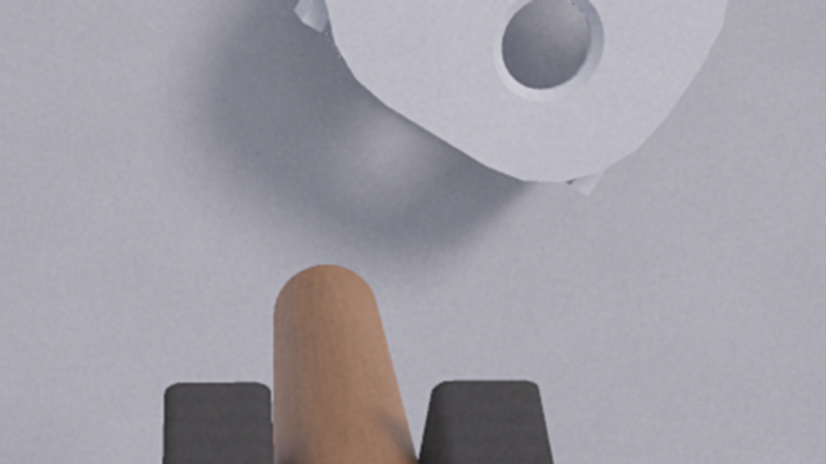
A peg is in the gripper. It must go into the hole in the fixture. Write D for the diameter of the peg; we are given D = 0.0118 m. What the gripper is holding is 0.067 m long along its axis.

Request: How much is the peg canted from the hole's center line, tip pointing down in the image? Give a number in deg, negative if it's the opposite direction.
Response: 0

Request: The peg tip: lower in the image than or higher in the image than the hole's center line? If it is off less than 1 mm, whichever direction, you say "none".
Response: lower

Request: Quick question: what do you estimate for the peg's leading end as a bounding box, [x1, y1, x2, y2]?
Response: [273, 264, 377, 364]

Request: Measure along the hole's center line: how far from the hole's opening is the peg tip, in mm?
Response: Can't tell exactly when looking along the axis: probably 32 to 53 mm. A side view would help.

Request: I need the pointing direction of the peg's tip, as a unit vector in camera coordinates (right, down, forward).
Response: [0.04, -0.39, 0.92]

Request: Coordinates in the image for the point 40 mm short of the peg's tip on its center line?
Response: (343, 451)

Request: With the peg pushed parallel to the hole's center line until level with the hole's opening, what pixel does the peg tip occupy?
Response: (303, 231)

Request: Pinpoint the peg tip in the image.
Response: (325, 315)

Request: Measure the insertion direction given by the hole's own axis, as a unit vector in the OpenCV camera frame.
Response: [0.00, -0.39, 0.92]

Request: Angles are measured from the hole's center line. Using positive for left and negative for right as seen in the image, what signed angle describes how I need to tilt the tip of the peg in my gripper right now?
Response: 2°

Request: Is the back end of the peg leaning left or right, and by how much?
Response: Left, 2°

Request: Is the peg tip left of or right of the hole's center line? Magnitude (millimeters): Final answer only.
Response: left, 32.2 mm

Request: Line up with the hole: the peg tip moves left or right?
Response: right

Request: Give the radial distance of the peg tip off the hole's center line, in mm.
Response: 41.0 mm
